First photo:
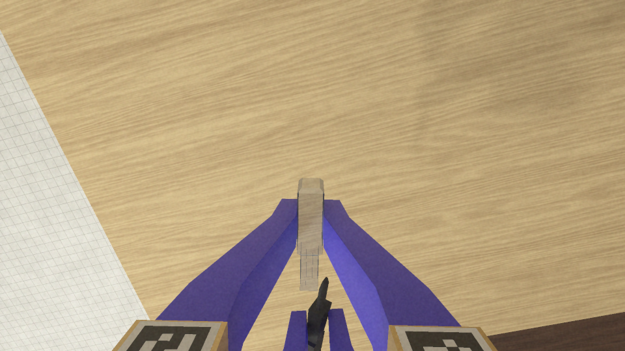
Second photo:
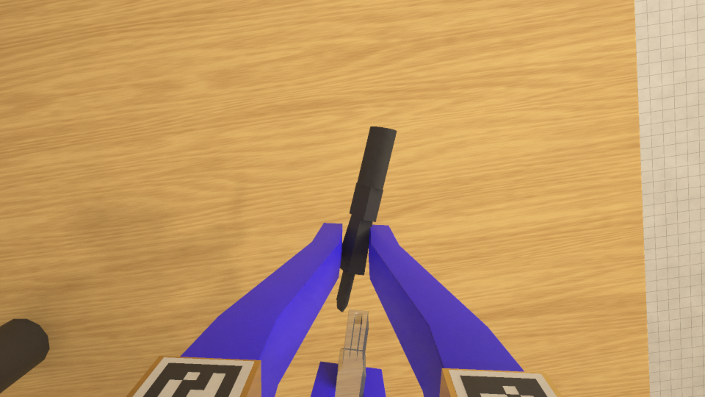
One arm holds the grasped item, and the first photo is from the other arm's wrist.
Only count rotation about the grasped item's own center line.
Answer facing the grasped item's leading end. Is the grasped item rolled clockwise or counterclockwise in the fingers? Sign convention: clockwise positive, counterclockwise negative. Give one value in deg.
28.3
